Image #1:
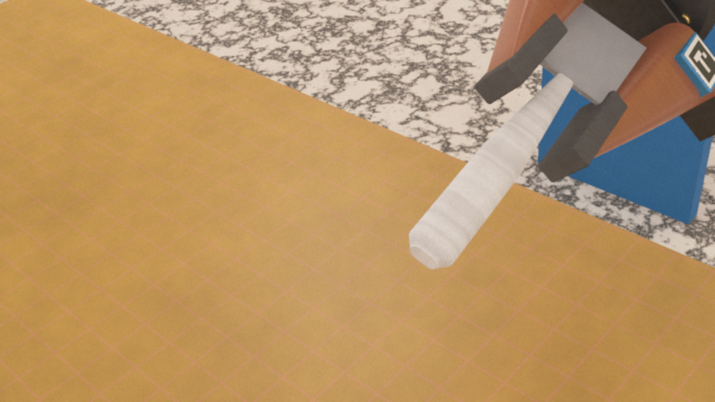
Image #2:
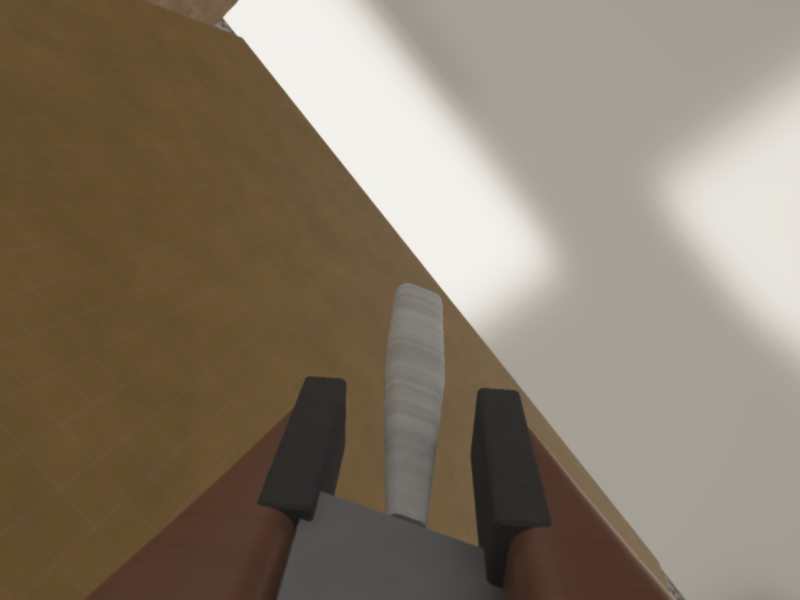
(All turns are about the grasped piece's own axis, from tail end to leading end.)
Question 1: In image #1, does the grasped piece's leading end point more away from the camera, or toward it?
toward
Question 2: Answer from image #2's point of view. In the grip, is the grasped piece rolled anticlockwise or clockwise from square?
clockwise
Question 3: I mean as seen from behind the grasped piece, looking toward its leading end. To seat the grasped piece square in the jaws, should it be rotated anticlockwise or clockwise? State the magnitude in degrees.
19° anticlockwise
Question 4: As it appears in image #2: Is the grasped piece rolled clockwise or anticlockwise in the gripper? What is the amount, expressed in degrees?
19° clockwise
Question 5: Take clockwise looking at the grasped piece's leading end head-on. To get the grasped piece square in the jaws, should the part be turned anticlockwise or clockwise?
clockwise
